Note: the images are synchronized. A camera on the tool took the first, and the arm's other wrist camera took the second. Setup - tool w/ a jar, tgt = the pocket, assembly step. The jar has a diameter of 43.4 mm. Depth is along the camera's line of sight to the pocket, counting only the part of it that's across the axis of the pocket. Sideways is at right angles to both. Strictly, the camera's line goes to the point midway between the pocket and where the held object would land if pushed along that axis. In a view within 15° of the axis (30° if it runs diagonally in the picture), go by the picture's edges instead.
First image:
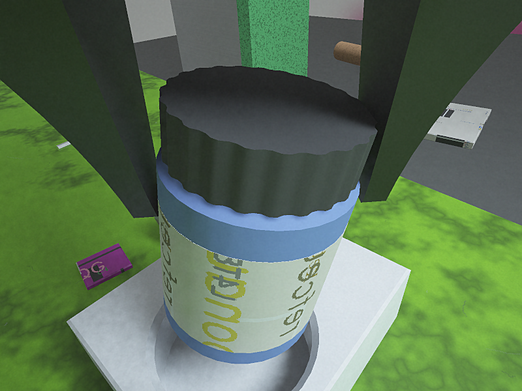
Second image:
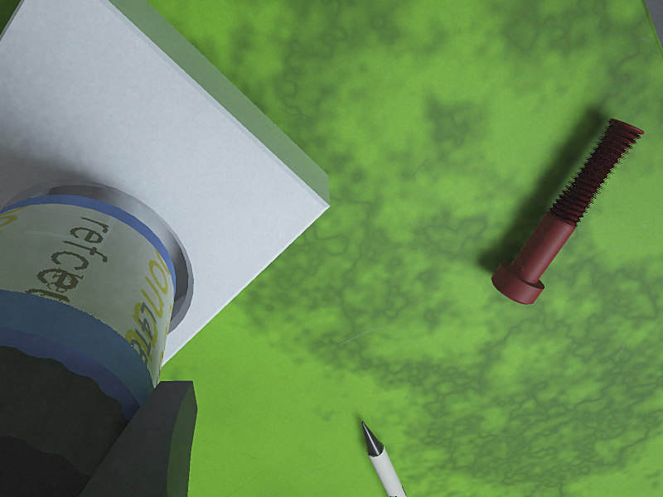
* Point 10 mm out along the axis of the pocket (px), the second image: x=75, y=293
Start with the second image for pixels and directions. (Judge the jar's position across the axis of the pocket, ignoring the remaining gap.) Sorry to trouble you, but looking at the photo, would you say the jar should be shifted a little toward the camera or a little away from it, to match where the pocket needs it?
away
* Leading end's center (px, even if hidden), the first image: x=238, y=294
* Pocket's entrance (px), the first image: x=233, y=329
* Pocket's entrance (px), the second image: x=94, y=273
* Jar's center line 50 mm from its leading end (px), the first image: x=262, y=149
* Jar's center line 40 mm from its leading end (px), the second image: x=7, y=406
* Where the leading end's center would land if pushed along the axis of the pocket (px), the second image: x=100, y=257
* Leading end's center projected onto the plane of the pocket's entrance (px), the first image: x=241, y=314
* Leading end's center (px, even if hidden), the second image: x=81, y=276
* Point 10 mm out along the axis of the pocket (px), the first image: x=229, y=309
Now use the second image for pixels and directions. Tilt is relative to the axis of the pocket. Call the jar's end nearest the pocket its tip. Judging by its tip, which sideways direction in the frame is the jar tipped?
Left
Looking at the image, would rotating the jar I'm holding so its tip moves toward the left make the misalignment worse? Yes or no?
Yes
